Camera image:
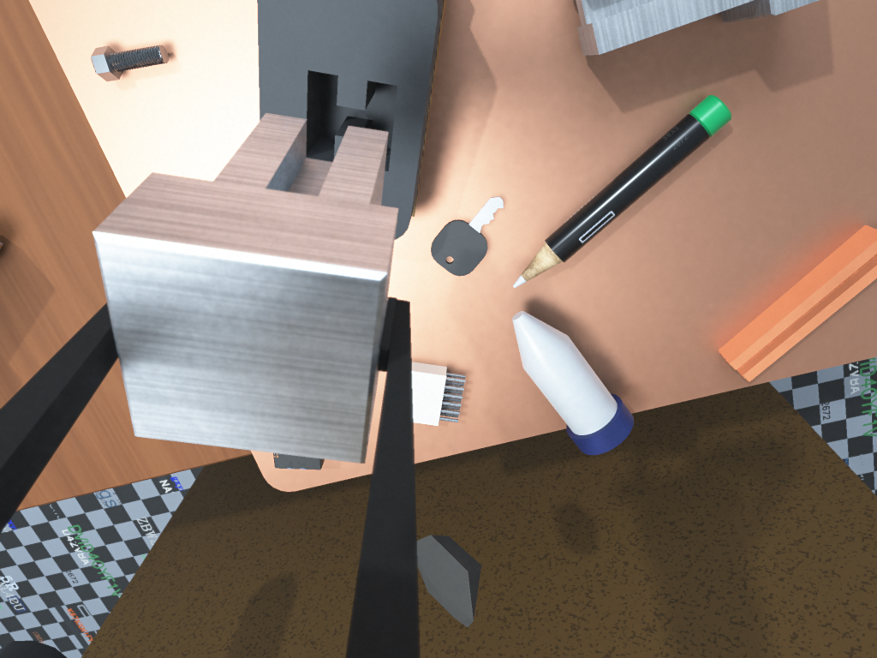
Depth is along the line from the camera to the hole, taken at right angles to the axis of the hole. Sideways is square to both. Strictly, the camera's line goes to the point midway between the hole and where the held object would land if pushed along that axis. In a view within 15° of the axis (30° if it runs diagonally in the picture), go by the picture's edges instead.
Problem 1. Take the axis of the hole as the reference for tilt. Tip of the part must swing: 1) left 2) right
2
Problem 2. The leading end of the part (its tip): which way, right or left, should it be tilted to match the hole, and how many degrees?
Right, 3°
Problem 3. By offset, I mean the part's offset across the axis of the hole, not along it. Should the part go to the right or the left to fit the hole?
It should go to the left.
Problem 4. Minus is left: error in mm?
2.5 mm
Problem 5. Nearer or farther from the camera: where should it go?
farther
